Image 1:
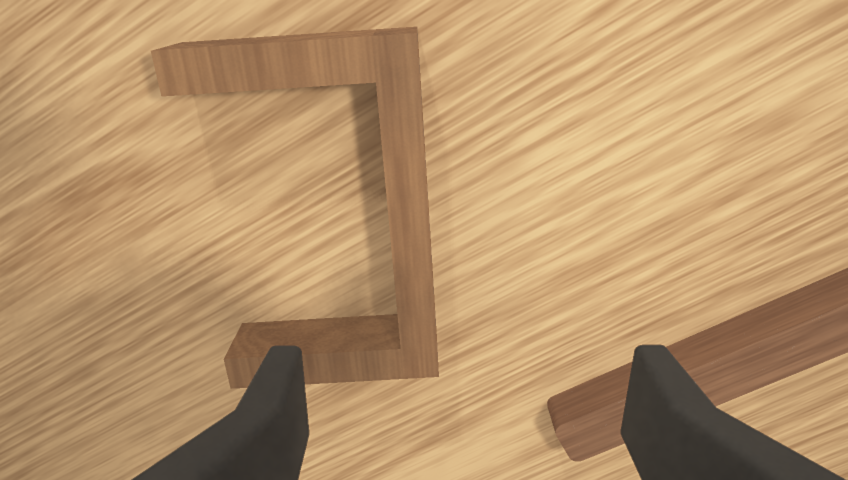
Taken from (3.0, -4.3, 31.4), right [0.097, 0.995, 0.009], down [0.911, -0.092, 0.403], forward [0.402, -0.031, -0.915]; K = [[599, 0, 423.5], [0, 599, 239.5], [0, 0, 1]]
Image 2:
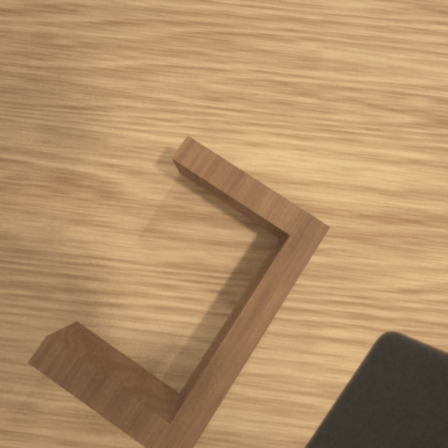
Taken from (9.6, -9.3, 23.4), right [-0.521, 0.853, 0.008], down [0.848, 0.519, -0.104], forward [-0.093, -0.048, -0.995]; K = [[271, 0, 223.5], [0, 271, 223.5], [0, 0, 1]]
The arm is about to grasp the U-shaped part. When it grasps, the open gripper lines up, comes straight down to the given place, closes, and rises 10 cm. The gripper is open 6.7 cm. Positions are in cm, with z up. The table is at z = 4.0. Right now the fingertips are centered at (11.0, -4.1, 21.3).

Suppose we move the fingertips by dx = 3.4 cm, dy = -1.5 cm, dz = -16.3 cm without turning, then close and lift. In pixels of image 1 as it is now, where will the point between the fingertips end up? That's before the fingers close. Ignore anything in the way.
(416, 236)

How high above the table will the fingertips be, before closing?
1.0 cm

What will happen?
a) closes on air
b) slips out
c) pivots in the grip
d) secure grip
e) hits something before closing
d

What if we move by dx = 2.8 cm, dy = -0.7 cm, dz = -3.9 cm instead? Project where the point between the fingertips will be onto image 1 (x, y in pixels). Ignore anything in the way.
(437, 389)
